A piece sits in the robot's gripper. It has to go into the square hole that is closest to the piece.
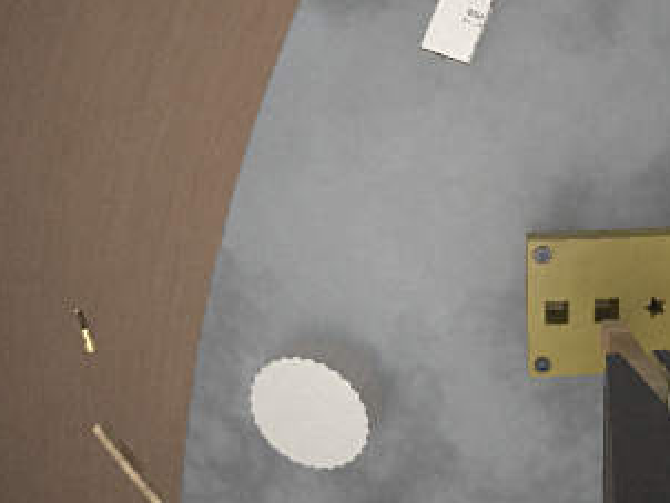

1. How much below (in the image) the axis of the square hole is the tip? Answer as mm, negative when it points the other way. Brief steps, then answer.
Tip at (611,330), square hole at (607,310)
Gap along the axis ≈ 5.7 mm
Pushed straight in, it lands at (608,326)
Its miss has a component of 15.6 px toward the bottom of the picture
Scale that way ≈ 2.38 px/mm
Offset = 15.6 / 2.38 = 6.6 mm
Answer: 6.6
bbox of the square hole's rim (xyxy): [594, 298, 619, 322]
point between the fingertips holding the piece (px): (633,371)
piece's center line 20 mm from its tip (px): (621,348)
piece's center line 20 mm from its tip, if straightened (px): (622,348)
